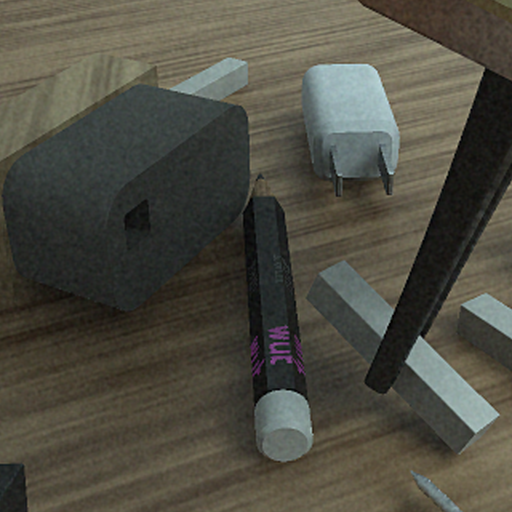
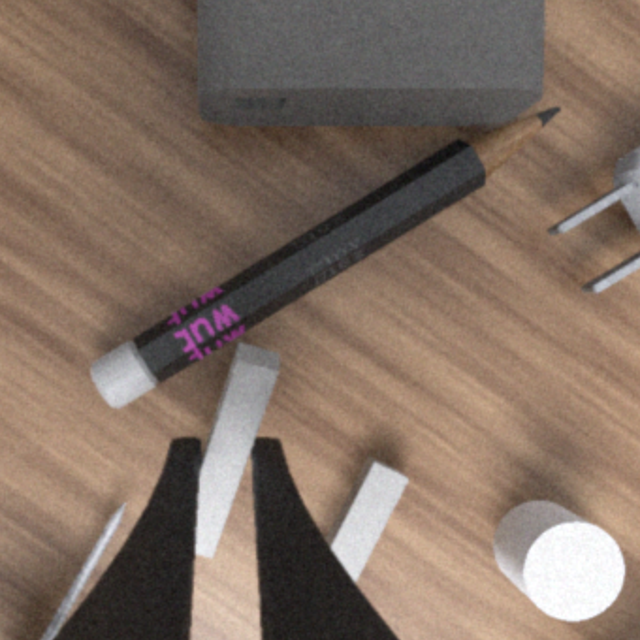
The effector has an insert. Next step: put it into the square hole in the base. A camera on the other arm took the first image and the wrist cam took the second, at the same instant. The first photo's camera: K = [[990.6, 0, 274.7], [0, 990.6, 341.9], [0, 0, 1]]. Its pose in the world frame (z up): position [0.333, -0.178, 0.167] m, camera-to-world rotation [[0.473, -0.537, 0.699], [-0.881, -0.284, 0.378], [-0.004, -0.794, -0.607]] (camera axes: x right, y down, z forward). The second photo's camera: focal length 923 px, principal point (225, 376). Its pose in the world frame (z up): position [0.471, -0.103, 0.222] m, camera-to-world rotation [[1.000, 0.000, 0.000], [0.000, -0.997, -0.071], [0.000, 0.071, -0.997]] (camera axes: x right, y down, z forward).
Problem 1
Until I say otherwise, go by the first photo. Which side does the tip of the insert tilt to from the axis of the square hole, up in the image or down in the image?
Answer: Up
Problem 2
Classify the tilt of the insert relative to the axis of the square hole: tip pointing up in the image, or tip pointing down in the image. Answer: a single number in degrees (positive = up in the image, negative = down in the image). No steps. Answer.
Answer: 28
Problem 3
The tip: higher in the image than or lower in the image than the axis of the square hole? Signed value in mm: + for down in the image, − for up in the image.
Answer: 0.1
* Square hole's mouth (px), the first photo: (137, 224)
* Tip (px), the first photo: (325, 279)
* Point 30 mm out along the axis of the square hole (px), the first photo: (264, 261)
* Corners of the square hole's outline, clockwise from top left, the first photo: (123, 215), (147, 197), (151, 233), (127, 252)
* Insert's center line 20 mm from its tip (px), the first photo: (397, 352)
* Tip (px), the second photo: (258, 356)
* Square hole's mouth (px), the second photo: (259, 103)
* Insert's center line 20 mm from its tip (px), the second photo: (226, 451)
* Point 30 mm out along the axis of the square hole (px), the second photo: (258, 280)
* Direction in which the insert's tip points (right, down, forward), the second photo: [0.28, -0.86, -0.43]
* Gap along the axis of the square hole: 43.2 mm
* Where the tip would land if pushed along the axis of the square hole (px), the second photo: (259, 103)
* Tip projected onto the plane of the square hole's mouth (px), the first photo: (137, 225)
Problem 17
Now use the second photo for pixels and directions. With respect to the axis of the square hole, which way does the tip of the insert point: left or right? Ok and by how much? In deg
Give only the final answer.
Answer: 17 degrees right
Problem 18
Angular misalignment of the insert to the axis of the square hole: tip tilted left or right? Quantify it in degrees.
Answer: 17 degrees right
